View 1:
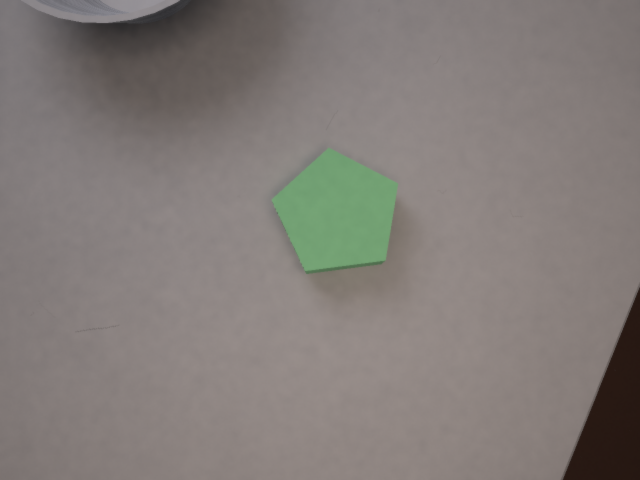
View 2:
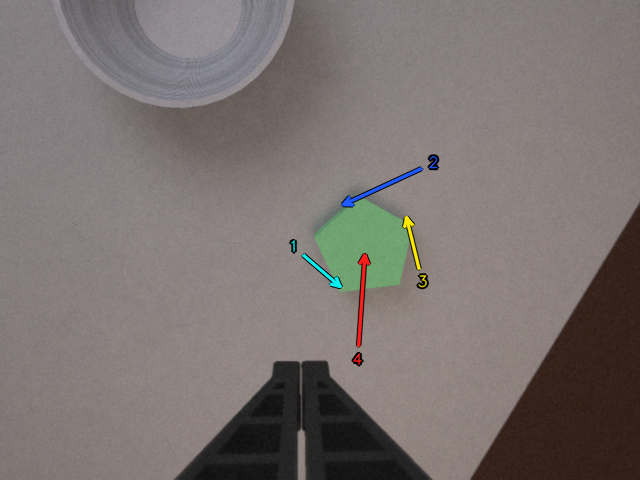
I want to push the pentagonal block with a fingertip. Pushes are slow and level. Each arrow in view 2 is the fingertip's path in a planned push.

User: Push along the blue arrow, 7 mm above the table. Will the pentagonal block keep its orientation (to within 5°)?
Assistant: No
